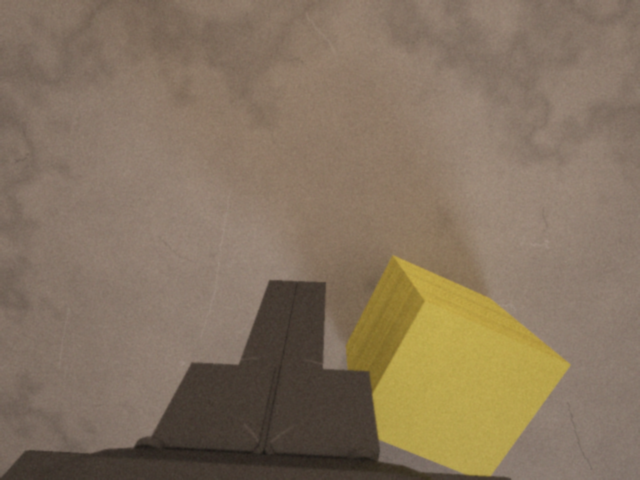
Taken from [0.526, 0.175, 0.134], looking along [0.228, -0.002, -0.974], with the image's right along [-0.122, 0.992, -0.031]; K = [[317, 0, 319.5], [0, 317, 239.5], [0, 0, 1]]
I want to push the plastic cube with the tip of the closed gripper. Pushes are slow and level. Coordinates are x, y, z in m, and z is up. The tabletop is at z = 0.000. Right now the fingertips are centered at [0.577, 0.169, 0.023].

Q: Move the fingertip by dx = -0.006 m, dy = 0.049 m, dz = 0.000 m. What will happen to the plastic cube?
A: It slides, and turns clockwise by about 20° (seen from above).

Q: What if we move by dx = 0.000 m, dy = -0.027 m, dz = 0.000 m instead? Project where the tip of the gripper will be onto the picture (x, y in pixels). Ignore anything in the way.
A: [226, 293]

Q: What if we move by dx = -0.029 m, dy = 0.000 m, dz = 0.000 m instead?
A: [306, 227]
